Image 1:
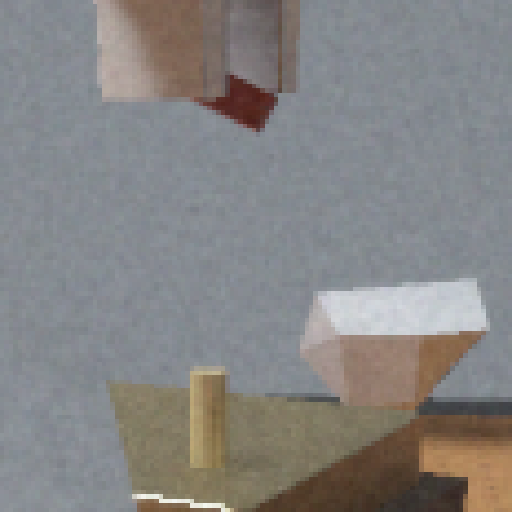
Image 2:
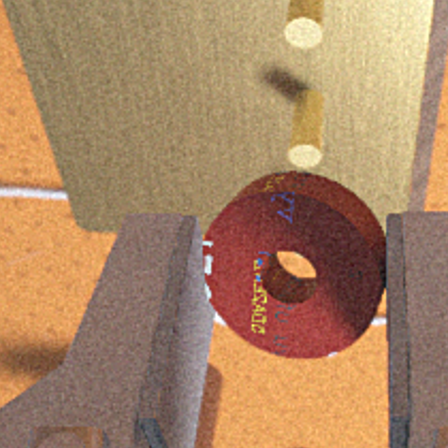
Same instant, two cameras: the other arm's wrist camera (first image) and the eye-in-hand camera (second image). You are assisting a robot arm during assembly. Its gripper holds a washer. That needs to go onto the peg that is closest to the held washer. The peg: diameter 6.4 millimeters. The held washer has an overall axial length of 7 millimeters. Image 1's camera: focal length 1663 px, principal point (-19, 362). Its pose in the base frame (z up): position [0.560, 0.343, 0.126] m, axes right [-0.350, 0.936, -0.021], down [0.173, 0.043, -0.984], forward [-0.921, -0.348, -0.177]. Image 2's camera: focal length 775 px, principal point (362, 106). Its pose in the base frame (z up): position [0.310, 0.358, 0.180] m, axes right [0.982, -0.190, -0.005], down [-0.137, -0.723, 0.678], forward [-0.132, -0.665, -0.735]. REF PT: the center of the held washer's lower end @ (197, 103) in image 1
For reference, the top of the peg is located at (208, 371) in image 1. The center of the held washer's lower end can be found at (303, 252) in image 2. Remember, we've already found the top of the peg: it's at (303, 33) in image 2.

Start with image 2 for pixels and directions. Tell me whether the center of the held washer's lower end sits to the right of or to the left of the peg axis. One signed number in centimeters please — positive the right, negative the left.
+0.3
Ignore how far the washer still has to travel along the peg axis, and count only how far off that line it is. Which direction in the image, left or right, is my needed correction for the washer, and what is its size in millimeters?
Left, 3 mm
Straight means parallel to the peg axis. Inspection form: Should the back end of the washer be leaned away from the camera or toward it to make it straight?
The back end should be leaned 23° away from the camera.
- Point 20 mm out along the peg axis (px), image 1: (209, 255)
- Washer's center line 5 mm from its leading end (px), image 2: (291, 272)
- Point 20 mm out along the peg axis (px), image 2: (295, 113)
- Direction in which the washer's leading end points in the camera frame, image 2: [0.21, -0.30, 0.93]
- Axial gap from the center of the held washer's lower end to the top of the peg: 4.5 cm
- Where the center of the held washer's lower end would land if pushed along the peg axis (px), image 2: (319, 37)
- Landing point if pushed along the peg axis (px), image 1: (197, 373)
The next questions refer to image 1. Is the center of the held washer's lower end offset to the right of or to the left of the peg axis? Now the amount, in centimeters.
Left, 0.2 cm
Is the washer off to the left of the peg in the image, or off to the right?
It's off to the left.
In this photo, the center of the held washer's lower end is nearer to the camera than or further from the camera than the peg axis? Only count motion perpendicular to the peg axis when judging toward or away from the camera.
Nearer
